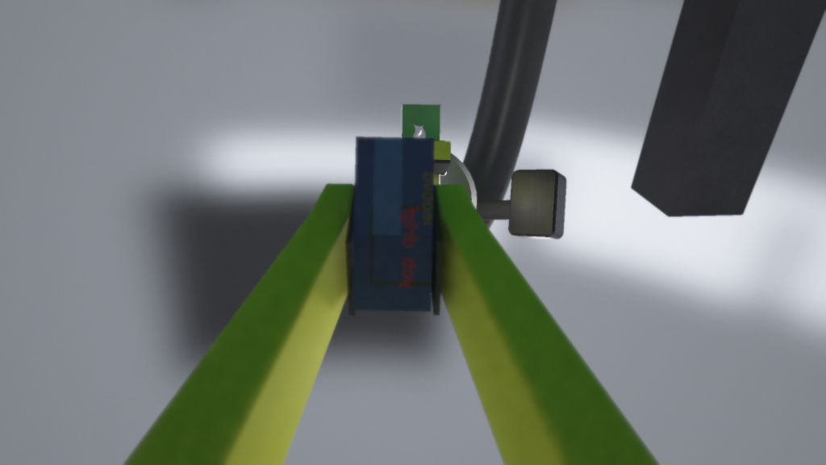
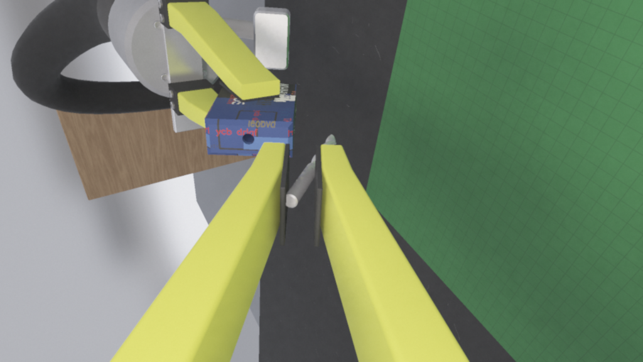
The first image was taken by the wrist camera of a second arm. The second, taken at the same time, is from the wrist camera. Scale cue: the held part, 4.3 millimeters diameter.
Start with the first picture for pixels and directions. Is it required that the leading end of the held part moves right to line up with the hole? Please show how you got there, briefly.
Leading end at (417, 123), hole at (400, 231)
Gap along the axis ≈ 7.0 mm
Pushed straight in, it lands at (417, 117)
Its miss has a component of 17.0 px right
Scale that way ≈ 3.29 px/mm
Offset = 17.0 / 3.29 = 5.2 mm
Answer: No
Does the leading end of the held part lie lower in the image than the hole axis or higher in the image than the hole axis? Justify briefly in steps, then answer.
Leading end at (417, 123), hole at (400, 231)
Gap along the axis ≈ 7.0 mm
Pushed straight in, it lands at (417, 117)
Its miss has a component of 113.2 px up in the image
Scale that way ≈ 3.29 px/mm
Offset = 113.2 / 3.29 = 34.4 mm
Answer: Higher
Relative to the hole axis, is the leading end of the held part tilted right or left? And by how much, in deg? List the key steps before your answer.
Leading end at (417, 123)
10 mm back along its center line: (419, 137)
If it were straight, that would be at (416, 129)
The difference has a component of 2.6 px right
At about 2.99 px/mm, that's 2.6 / 2.99 = 0.9 mm
Its tail end leans asin(0.9 / 10) = 5° that way, so its leading end points left
Answer: Left, 5°
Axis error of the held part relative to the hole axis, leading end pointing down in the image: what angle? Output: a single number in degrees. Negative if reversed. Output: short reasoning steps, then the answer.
Leading end at (417, 123)
10 mm back along its center line: (419, 137)
If it were straight, that would be at (416, 129)
The difference has a component of 7.8 px down in the image
At about 2.98 px/mm, that's 7.8 / 2.98 = 2.6 mm
Its tail end leans asin(2.6 / 10) = 15° that way, so its leading end points up in the image
Answer: -15
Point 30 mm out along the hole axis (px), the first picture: (401, 233)
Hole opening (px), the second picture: (248, 139)
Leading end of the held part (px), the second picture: (332, 139)
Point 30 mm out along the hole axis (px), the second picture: (237, 174)
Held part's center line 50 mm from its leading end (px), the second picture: (297, 191)
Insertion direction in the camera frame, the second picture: [-0.02, -0.50, 0.86]
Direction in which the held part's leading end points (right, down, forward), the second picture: [0.23, -0.39, 0.89]
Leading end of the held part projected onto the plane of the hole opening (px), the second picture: (332, 132)
